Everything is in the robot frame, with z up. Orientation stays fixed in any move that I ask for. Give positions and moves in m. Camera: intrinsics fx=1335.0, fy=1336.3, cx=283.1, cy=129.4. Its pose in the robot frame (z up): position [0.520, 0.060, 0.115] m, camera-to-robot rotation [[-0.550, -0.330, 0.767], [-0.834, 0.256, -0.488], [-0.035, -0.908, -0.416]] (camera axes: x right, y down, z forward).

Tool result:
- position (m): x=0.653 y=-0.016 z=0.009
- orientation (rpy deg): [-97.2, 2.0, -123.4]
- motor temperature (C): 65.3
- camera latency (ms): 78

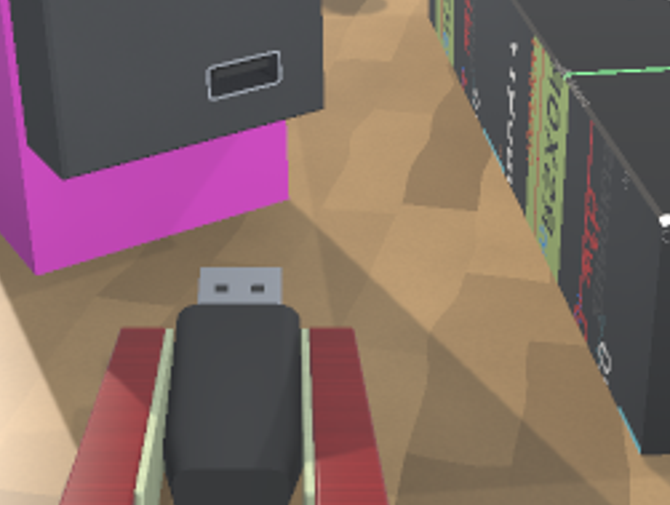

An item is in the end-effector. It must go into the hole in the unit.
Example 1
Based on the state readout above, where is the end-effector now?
x=0.653 y=-0.016 z=0.009

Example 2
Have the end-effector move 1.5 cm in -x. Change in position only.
x=-0.015 y=0.000 z=0.000
